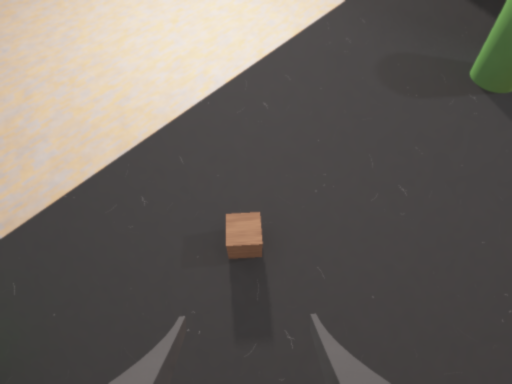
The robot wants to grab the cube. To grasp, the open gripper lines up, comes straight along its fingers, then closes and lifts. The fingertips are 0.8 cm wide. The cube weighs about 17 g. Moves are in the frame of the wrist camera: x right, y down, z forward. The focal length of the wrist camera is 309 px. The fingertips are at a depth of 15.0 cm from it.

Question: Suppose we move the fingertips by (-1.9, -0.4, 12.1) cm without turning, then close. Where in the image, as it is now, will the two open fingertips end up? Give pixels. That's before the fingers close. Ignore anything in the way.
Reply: (196, 260) and (264, 259)

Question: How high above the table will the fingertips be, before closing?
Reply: 1.2 cm

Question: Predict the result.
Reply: The fingers miss it, and close on air.
